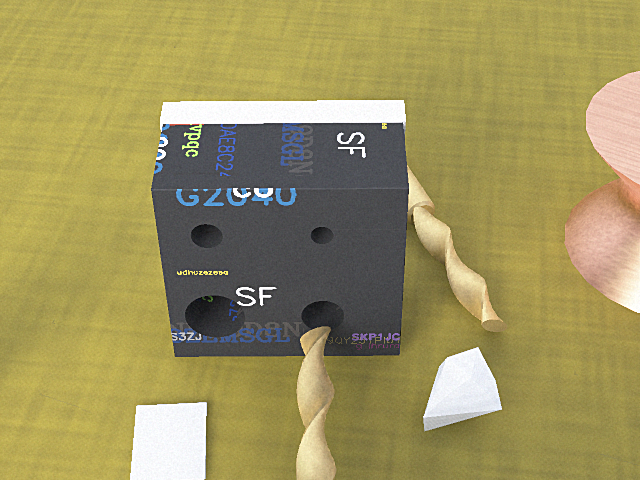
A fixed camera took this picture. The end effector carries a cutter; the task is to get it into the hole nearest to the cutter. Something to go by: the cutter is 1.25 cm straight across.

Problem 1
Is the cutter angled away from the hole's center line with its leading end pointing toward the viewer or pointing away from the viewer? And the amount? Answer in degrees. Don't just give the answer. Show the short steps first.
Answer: Leading end at (315, 334)
50 mm back along its center line: (315, 452)
If it were straight, that would be at (314, 451)
The difference has a component of 0.1 px away from the viewer
At about 1.98 px/mm, that's 0.1 / 1.98 = 0.1 mm
Its tail end leans asin(0.1 / 50) = 0° that way
Answer: 0°

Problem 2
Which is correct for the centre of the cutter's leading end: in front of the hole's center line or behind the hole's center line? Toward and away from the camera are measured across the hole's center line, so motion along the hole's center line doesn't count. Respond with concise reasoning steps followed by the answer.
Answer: Leading end at (315, 334), hole at (322, 316)
Gap along the axis ≈ 5.5 mm
Pushed straight in, it lands at (315, 323)
Its miss has a component of 7.2 px away from the viewer
Scale that way ≈ 2.01 px/mm
Offset = 7.2 / 2.01 = 3.6 mm
Answer: Behind

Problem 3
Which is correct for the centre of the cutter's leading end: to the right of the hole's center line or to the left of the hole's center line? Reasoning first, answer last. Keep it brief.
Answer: Leading end at (315, 334), hole at (322, 316)
Gap along the axis ≈ 5.5 mm
Pushed straight in, it lands at (315, 323)
Its miss has a component of 7.3 px to the left
Scale that way ≈ 2.88 px/mm
Offset = 7.3 / 2.88 = 2.5 mm
Answer: Left

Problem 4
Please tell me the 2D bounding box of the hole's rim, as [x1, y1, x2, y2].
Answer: [301, 301, 344, 330]

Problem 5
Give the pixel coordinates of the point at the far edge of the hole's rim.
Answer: (322, 330)

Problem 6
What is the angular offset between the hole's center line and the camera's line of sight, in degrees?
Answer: 46
